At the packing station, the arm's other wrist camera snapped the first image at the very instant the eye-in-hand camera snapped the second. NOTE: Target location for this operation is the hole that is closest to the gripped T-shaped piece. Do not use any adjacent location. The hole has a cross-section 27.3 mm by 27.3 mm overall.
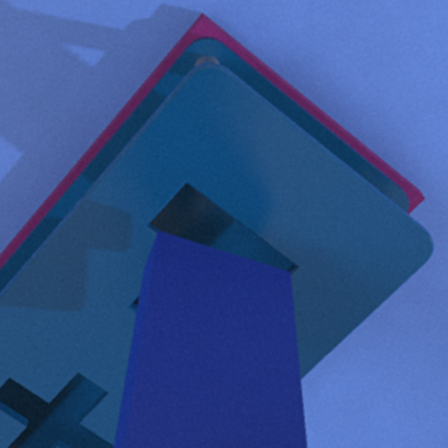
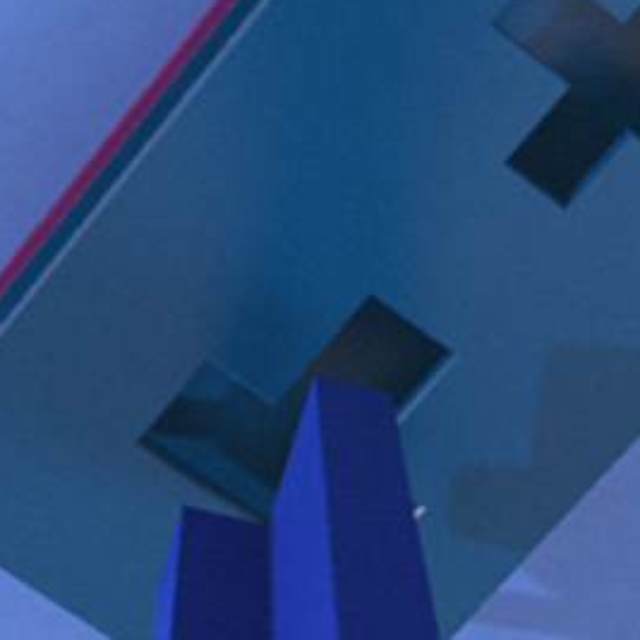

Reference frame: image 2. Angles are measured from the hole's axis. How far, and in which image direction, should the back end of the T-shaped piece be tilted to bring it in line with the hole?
3.1° to the left
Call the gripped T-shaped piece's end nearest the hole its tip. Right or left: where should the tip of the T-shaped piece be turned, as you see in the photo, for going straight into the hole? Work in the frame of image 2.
right
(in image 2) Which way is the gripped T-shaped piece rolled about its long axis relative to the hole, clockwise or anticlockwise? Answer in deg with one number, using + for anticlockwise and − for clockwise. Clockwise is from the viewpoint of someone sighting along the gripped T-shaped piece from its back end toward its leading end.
+21.3
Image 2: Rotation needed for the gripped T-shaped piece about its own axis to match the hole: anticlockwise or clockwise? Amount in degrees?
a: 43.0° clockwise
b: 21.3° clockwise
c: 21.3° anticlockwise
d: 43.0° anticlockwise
b
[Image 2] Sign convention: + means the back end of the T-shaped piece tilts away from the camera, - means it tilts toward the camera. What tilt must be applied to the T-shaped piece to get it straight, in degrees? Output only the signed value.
+5.1
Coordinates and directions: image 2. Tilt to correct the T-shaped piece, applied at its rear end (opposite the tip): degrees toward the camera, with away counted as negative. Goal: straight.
-5.1°
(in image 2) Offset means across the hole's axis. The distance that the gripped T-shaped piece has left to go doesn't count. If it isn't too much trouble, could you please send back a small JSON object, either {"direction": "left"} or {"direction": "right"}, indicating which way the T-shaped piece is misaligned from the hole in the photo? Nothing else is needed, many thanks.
{"direction": "left"}
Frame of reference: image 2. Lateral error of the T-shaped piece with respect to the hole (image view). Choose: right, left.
Left
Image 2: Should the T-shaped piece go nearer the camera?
Yes
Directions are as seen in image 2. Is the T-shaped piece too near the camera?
No
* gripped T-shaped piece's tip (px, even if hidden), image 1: (202, 301)
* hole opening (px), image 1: (195, 275)
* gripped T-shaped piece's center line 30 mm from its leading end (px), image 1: (194, 425)
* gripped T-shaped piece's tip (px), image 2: (316, 494)
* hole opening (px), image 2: (328, 422)
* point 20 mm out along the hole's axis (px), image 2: (325, 533)
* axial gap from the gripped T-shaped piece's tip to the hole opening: 11.3 mm
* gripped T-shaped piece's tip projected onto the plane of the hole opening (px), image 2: (318, 433)
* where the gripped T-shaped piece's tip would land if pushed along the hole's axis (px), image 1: (201, 269)
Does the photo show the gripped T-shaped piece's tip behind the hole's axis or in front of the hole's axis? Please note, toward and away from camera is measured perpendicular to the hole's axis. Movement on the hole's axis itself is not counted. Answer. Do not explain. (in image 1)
in front
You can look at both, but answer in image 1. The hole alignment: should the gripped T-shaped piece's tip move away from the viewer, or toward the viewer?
away
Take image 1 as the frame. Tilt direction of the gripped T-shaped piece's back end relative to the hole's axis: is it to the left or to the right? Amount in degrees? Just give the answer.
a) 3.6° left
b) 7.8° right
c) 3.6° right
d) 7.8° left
a
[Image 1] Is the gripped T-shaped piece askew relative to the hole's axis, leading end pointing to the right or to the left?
right
